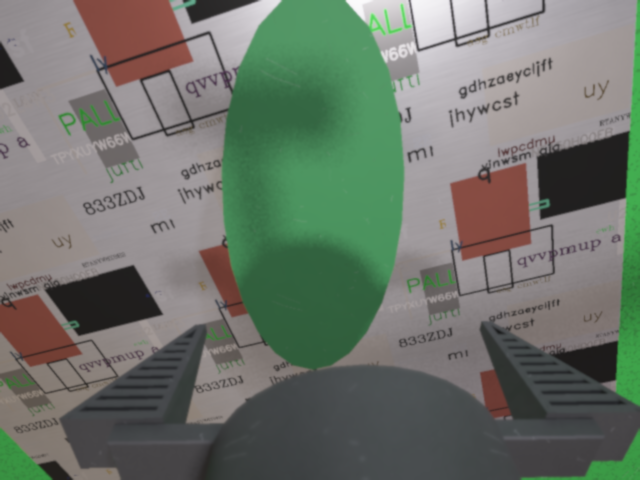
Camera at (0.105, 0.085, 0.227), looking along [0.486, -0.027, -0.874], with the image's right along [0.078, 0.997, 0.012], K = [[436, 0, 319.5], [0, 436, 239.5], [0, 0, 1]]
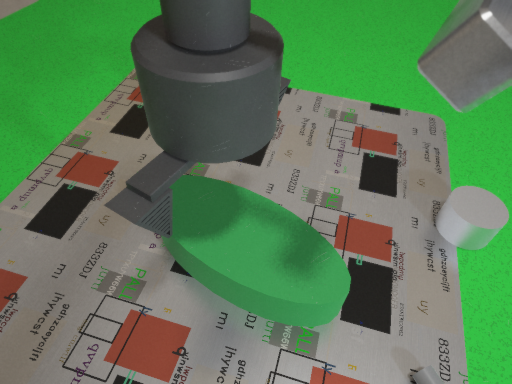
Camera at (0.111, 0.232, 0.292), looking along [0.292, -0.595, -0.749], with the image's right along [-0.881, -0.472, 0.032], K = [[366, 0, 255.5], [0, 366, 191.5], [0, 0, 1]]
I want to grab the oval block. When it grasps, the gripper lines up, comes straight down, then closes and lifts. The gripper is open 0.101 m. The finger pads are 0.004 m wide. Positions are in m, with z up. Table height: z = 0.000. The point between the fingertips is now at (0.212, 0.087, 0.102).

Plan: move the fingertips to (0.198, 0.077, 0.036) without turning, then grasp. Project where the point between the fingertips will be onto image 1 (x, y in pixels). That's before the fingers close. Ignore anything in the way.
(313, 217)

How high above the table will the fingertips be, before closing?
0.036 m

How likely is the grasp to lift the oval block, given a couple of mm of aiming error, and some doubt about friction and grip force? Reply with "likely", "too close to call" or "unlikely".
likely

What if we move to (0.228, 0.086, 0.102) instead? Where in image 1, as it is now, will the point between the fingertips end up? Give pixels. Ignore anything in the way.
(342, 360)

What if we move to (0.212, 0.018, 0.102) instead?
(158, 339)
